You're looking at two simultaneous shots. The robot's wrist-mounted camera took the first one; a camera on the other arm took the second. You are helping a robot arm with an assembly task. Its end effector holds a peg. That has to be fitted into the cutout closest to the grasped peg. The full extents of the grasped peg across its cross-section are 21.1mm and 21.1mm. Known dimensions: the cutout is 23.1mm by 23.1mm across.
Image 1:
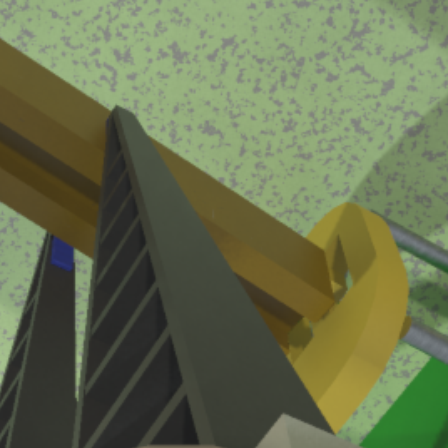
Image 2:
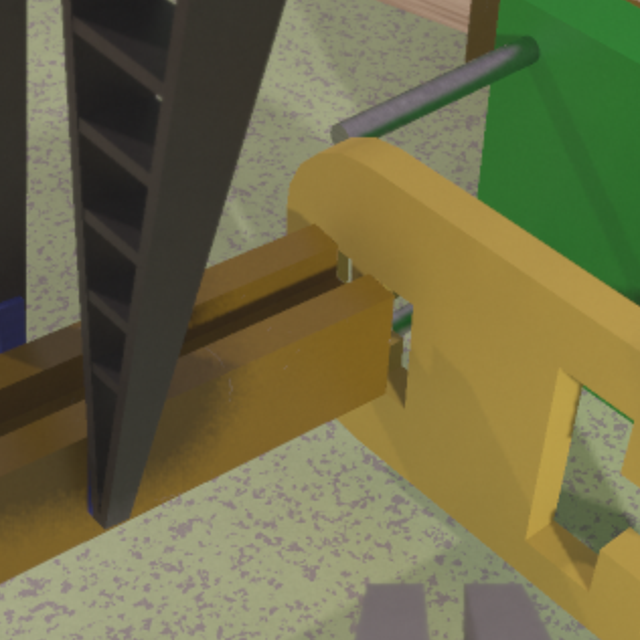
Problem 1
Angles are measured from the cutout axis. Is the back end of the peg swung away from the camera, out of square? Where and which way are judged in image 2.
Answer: Yes
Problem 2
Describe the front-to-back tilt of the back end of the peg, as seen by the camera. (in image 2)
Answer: Leaning away from the camera
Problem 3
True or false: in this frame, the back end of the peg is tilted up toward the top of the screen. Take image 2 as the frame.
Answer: True
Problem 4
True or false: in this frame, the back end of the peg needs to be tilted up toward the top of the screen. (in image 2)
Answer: False
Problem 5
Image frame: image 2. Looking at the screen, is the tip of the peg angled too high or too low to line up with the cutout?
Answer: Too low
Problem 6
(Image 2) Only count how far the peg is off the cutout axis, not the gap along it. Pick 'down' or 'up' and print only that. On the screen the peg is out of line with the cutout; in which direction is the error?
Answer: up
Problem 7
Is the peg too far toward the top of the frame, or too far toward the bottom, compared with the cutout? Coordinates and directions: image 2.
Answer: Too far toward the top
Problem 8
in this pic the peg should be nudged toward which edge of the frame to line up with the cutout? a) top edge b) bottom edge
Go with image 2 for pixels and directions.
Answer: b
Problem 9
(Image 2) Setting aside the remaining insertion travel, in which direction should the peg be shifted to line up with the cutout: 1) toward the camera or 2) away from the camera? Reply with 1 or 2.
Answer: 2
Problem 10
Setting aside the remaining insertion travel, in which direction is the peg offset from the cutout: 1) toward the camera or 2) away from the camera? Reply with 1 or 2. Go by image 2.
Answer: 1
